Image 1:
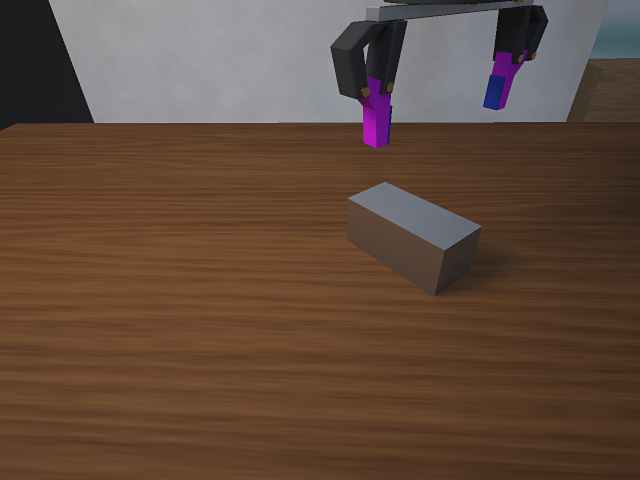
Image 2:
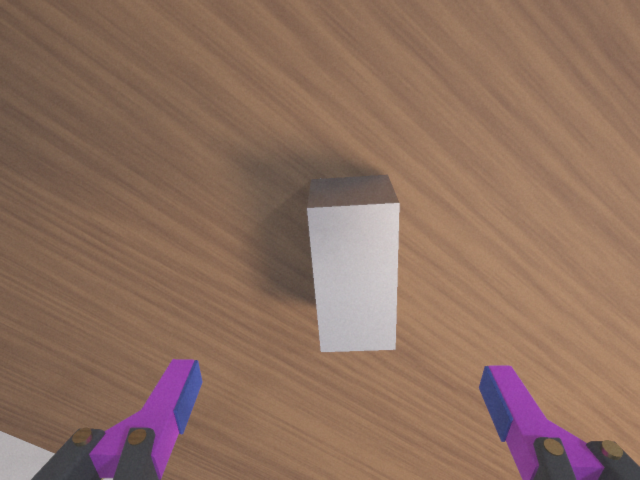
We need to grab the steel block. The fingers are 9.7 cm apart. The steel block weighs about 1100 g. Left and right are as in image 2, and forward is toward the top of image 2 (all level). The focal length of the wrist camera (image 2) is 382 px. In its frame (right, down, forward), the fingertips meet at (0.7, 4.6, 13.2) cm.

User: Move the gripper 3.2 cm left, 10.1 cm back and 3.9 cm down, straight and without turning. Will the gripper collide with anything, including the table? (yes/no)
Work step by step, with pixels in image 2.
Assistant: Path of the gripper's tip: (339, 373) to (277, 446)
Height above the table: 10.1 cm to 6.2 cm
Nothing is in the way.
Answer: no
